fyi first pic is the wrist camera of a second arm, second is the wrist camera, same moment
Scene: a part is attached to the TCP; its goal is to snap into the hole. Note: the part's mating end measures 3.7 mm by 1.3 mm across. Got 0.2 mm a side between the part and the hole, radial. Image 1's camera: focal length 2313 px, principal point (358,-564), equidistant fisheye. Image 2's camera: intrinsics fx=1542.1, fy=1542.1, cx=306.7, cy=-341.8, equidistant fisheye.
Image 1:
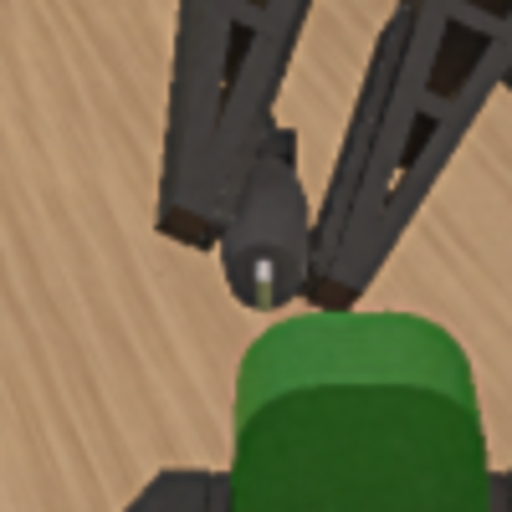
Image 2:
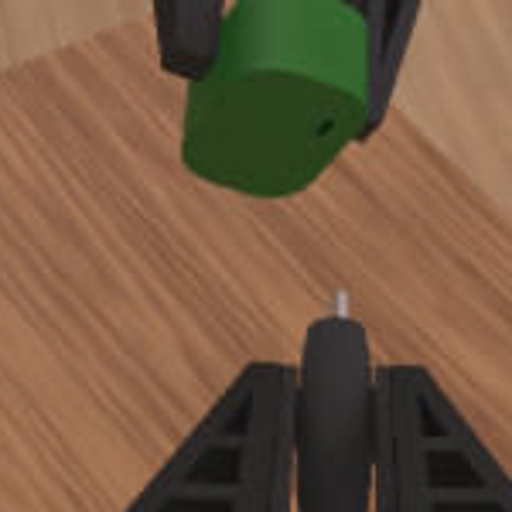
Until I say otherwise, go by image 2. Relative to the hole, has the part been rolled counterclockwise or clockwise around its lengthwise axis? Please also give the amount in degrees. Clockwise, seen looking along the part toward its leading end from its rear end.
Unclear from this view: somewhere between 4 degrees clockwise and 27 degrees counterclockwise. I'd look again from closer, or from another side.
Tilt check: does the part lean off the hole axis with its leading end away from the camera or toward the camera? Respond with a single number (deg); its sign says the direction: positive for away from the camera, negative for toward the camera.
0
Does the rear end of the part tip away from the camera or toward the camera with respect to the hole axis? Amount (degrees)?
0 degrees
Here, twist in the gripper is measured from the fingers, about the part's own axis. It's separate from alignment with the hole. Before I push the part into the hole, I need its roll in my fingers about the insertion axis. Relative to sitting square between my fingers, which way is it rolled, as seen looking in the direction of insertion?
Clockwise
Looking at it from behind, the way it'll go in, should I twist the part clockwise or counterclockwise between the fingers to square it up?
counterclockwise
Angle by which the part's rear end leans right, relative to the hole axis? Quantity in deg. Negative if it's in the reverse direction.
0
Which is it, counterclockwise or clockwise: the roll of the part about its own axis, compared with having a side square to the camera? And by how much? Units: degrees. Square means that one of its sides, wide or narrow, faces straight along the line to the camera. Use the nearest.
Unclear from this view: somewhere between 60 degrees clockwise and 11 degrees clockwise. A closer look or another angle would help.
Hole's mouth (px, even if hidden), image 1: (290,407)
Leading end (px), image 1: (264,296)
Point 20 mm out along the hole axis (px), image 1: (289,322)
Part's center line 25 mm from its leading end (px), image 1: (265,212)
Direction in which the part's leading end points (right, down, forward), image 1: [0.03, 0.00, -1.00]
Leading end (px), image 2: (337,297)
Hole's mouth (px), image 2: (324,128)
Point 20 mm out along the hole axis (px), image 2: (321,246)
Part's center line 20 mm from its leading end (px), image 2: (334,432)
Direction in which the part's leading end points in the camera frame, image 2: [0.03, -0.57, 0.82]
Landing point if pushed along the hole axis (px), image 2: (339,133)
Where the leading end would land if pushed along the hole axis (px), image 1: (261,408)
